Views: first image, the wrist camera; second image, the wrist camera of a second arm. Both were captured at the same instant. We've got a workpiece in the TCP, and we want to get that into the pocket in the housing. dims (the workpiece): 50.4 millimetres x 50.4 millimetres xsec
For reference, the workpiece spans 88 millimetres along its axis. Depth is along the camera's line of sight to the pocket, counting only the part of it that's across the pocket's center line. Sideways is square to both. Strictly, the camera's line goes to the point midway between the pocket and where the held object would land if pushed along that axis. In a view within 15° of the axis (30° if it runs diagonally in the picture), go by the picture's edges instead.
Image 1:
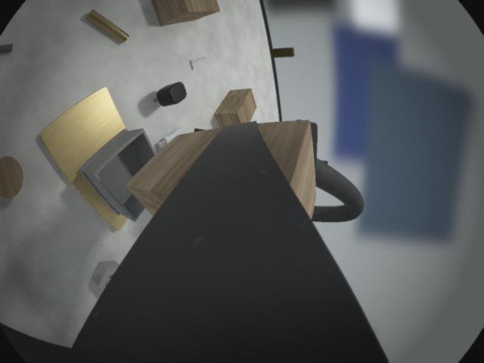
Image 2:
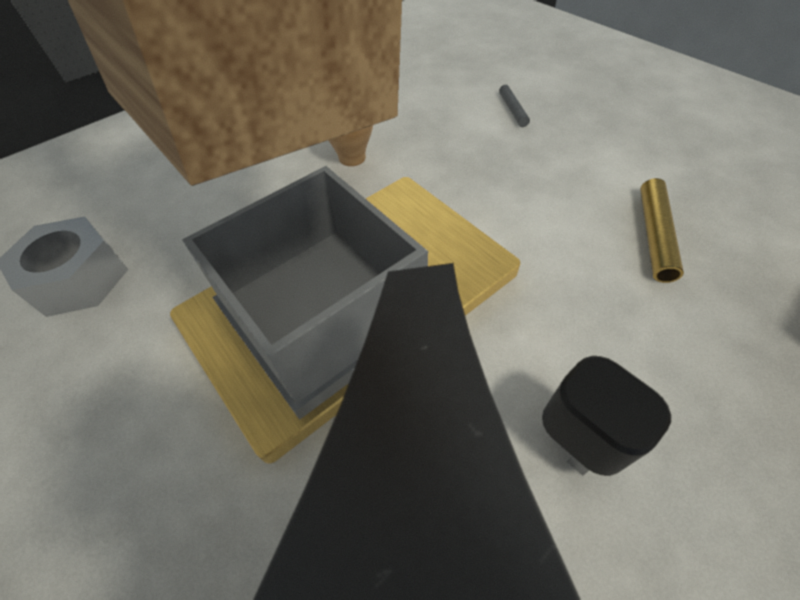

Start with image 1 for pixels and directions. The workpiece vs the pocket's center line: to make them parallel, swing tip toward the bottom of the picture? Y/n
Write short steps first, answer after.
Tip at (172, 185)
50 mm back along its center line: (231, 193)
If it were straight, that would be at (237, 198)
The difference has a component of 4.4 px toward the top of the picture
At about 1.89 px/mm, that's 4.4 / 1.89 = 2.3 mm
Its back end leans asin(2.3 / 50) = 3° that way, so its tip points toward the bottom of the picture
Answer: no

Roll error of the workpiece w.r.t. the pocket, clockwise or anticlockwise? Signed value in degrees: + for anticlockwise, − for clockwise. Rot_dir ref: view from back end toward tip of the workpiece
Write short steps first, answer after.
Across its tip, its midline runs from (150, 212) to (192, 163)
Matched to the pocket, that would run from (150, 212) to (192, 163)
So it's rolled about 0°
Answer: 0

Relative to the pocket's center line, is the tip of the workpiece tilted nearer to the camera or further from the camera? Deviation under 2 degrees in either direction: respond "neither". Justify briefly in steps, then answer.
Tip at (172, 185)
50 mm back along its center line: (231, 193)
If it were straight, that would be at (237, 198)
The difference has a component of 5.2 px nearer to the camera
At about 0.8 px/mm, that's 5.2 / 0.8 = 6.5 mm
Its back end leans asin(6.5 / 50) = 7° that way, so its tip points further from the camera
Answer: further

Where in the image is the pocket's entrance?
(136, 175)

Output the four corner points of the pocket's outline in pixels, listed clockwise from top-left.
(97, 174), (142, 132), (167, 177), (135, 218)

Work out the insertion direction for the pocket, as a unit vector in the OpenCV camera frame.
[-0.91, -0.13, 0.40]

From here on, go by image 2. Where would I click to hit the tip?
(252, 106)

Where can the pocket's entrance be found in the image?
(301, 244)

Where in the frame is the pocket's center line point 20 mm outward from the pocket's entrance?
(287, 198)

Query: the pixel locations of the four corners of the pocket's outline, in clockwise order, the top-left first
(191, 239), (323, 170), (416, 249), (271, 345)

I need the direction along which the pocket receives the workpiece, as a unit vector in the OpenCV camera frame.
[0.03, 0.58, 0.81]

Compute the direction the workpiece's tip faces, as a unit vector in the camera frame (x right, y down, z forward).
[-0.04, 0.67, 0.74]

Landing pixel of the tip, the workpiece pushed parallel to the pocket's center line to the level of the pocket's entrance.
(297, 243)

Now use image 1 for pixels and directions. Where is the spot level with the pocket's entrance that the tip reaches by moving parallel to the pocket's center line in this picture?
(136, 177)
